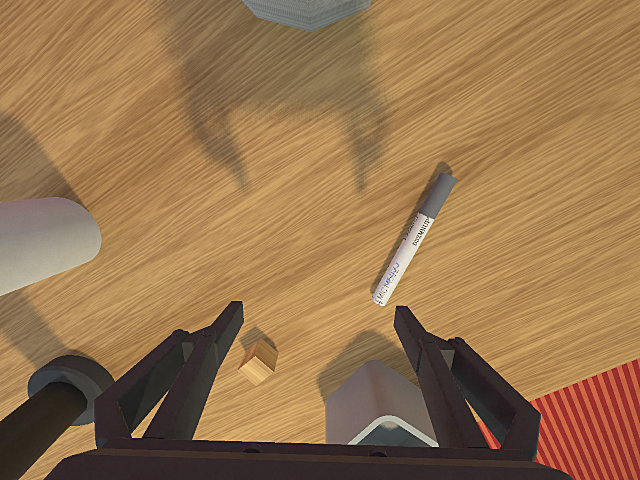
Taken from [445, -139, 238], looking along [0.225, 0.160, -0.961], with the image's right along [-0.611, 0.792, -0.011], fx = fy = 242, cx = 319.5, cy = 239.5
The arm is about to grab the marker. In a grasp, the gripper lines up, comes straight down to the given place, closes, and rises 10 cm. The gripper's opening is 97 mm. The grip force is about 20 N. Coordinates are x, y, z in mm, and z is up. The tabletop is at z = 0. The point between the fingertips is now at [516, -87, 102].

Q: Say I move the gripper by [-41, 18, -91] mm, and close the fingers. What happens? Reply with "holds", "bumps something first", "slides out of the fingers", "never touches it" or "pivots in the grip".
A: bumps something first

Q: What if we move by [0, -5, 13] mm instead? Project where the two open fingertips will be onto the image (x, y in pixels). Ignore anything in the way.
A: [228, 319] and [394, 324]

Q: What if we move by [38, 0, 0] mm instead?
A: [213, 350] and [356, 354]
